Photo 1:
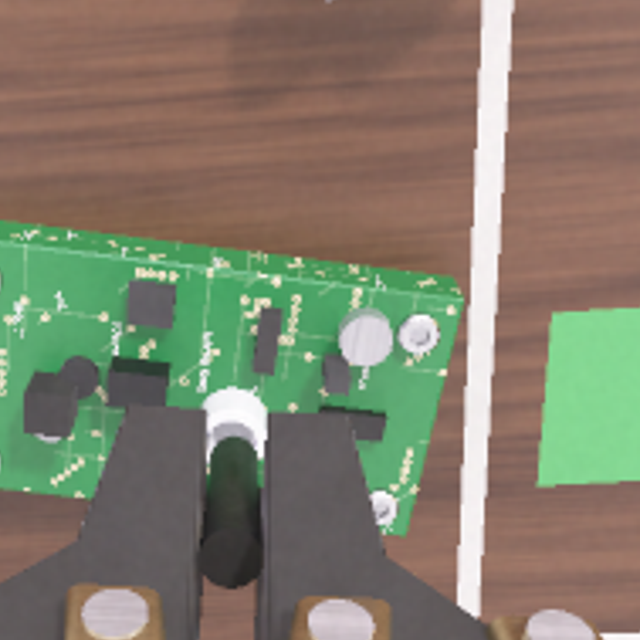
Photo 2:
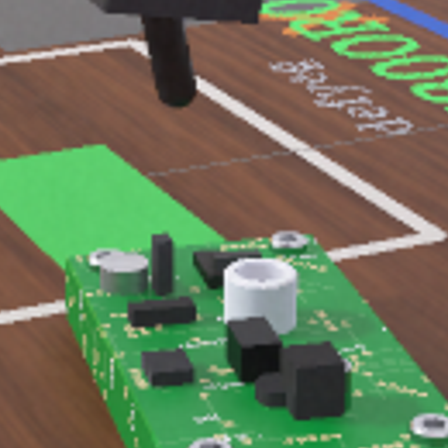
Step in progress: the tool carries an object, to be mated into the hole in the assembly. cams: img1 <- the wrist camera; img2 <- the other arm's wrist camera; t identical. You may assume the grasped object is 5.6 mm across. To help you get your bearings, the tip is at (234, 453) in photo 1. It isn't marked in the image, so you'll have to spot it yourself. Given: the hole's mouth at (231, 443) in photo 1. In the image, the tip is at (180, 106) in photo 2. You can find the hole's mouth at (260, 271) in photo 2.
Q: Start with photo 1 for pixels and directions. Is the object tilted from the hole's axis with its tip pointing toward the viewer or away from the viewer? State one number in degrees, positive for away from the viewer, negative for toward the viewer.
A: 11

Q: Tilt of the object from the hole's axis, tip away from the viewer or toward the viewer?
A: Away

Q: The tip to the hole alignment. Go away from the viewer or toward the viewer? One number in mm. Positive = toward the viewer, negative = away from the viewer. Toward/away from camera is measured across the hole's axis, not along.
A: -11.7

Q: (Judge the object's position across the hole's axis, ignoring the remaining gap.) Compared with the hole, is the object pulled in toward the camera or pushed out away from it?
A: Pulled in

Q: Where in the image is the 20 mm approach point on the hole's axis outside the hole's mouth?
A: (227, 514)

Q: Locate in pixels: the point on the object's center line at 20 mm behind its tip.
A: (232, 511)

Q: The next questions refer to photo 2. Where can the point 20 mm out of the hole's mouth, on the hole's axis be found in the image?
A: (262, 138)

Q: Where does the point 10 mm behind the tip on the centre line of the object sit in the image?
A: (166, 38)

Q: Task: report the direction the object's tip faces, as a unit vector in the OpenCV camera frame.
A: [0.22, 0.91, 0.36]

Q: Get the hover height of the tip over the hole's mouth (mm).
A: 25.7

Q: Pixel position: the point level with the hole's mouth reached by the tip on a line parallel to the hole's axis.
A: (181, 280)

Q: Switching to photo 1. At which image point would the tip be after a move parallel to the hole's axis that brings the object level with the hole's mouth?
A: (238, 367)

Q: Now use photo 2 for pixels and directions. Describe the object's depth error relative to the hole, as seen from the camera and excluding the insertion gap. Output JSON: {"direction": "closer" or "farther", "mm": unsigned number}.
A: {"direction": "closer", "mm": 3.5}

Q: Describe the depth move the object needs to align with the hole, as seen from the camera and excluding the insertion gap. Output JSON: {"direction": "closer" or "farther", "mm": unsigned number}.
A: {"direction": "farther", "mm": 3.5}

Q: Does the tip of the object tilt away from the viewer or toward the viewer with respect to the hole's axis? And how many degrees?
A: 3 degrees away
